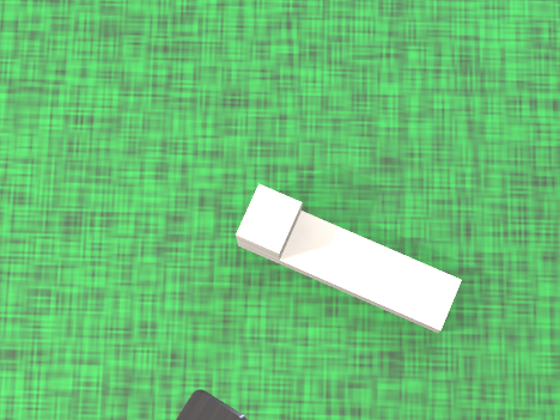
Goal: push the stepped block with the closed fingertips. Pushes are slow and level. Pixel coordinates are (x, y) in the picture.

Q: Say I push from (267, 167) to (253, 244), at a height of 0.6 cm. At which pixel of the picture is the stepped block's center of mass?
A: (327, 252)

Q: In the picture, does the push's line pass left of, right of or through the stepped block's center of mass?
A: Left of it

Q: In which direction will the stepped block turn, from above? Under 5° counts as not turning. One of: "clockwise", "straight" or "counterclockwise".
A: counterclockwise
